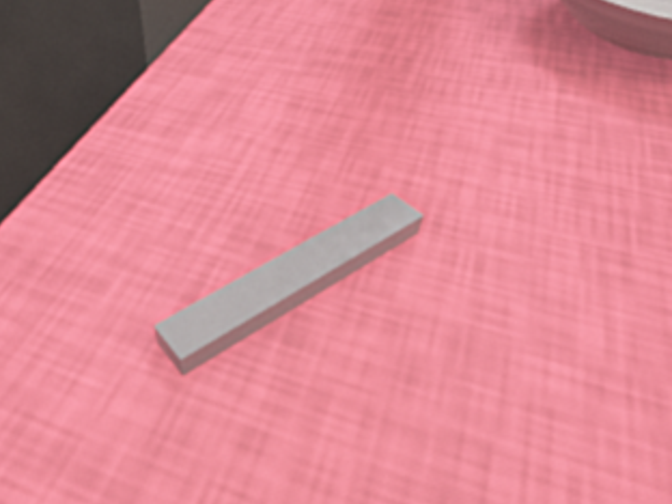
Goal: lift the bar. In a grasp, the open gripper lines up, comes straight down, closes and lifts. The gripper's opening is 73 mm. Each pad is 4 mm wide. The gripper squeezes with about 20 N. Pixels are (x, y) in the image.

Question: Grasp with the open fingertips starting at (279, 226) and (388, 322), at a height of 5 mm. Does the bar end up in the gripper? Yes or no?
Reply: Yes
